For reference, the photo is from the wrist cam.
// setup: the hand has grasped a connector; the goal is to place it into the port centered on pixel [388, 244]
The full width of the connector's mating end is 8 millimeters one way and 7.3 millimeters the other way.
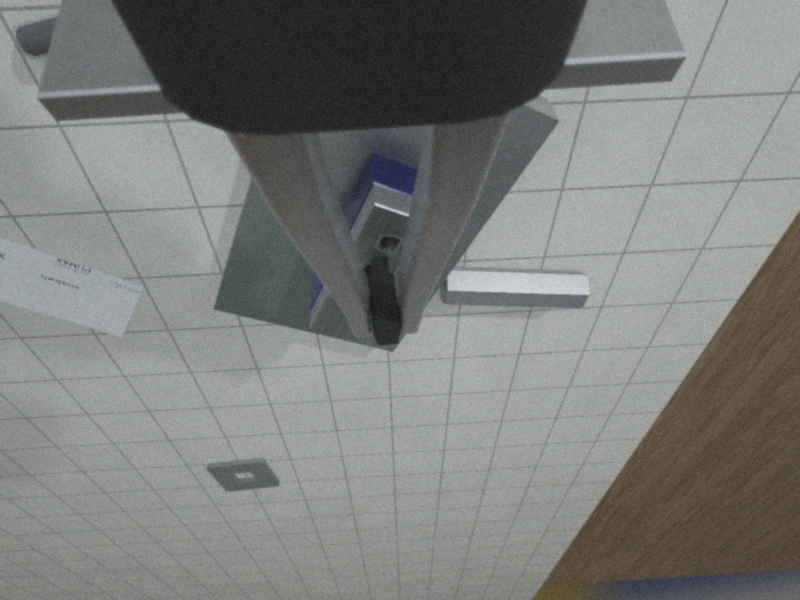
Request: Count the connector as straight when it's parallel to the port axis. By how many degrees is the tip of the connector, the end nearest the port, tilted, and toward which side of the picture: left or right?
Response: 2.4° to the left

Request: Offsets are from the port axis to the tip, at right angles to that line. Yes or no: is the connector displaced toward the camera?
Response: No

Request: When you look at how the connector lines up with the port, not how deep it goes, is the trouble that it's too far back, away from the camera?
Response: Yes

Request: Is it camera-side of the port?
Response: No.

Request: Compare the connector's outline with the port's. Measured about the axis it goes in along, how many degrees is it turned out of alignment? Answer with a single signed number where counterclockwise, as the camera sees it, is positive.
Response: +26.7 degrees

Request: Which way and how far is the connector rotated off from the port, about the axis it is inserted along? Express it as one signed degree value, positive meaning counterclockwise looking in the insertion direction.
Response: +26.7°

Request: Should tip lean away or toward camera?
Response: toward

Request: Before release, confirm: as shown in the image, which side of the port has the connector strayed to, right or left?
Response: Left

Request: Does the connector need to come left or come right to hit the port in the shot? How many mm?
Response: Right, 4 mm

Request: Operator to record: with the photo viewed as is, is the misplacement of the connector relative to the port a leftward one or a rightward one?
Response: Leftward
